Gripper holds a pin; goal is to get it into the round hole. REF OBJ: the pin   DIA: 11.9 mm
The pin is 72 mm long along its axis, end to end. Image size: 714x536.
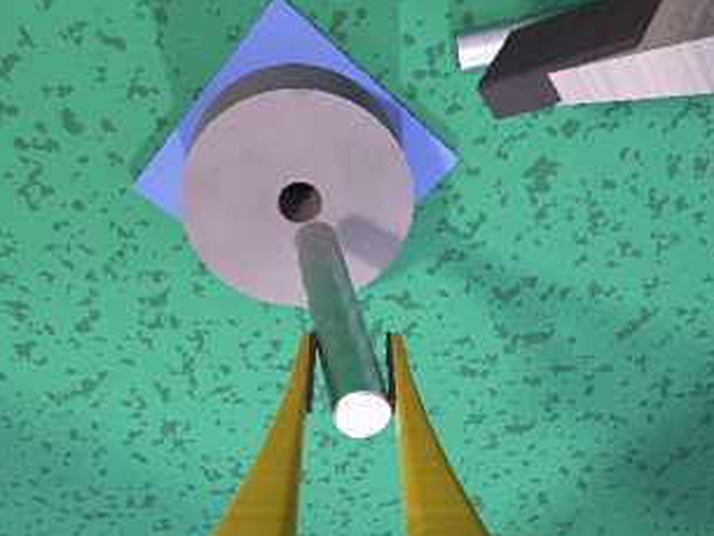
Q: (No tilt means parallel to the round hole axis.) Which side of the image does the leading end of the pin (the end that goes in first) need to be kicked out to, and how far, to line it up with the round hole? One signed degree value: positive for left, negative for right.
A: -5°
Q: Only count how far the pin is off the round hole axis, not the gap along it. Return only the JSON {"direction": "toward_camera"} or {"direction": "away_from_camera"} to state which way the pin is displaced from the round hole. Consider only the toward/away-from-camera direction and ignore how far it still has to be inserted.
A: {"direction": "away_from_camera"}
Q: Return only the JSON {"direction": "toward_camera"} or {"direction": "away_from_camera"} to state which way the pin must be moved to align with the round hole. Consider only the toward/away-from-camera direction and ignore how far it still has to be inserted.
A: {"direction": "toward_camera"}
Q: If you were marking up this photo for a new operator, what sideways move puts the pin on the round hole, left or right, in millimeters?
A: Left, 3.6 mm
